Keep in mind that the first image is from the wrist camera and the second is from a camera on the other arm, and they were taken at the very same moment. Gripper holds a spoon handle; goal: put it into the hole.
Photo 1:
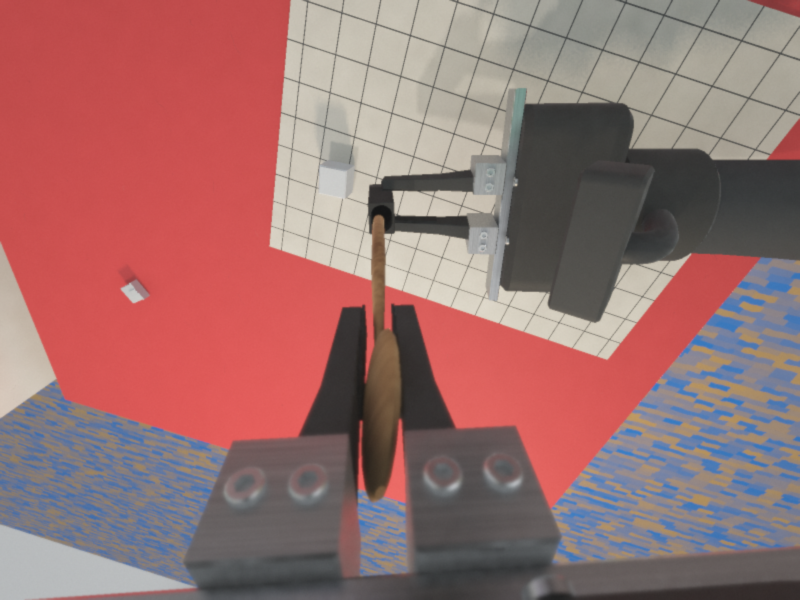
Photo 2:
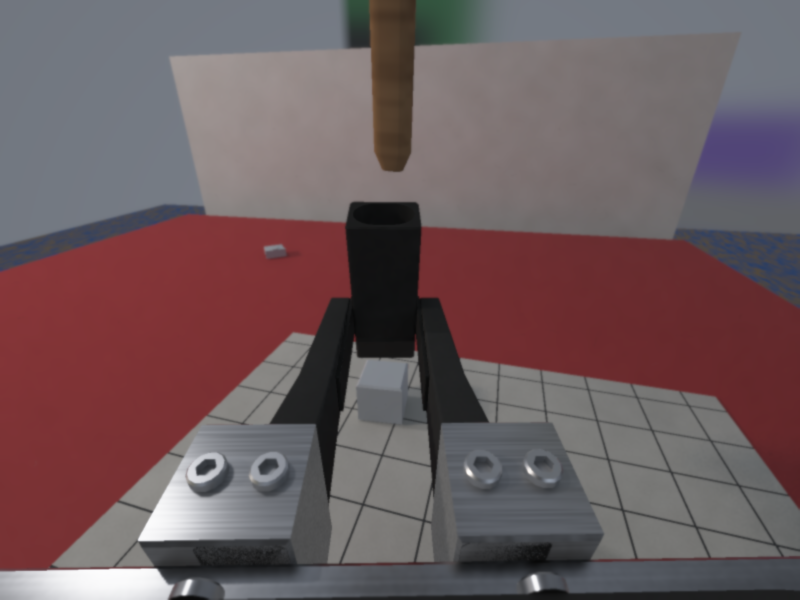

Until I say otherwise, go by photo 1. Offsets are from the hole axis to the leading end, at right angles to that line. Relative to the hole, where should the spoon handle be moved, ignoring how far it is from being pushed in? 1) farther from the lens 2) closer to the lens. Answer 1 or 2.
1
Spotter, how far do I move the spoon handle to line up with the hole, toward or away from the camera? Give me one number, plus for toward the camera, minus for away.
-2 mm
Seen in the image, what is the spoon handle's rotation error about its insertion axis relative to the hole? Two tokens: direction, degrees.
clockwise 15
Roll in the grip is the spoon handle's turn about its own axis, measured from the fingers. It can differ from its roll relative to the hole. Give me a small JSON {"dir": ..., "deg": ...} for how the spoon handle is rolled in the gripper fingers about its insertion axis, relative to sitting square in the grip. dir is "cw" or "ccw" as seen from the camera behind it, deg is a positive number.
{"dir": "cw", "deg": 15}
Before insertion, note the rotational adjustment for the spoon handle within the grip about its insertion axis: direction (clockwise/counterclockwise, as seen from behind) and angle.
Counterclockwise, 15°
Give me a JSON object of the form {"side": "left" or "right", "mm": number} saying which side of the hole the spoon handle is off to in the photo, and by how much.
{"side": "left", "mm": 2}
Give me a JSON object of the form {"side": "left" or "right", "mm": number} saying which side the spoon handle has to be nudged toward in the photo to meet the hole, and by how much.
{"side": "right", "mm": 2}
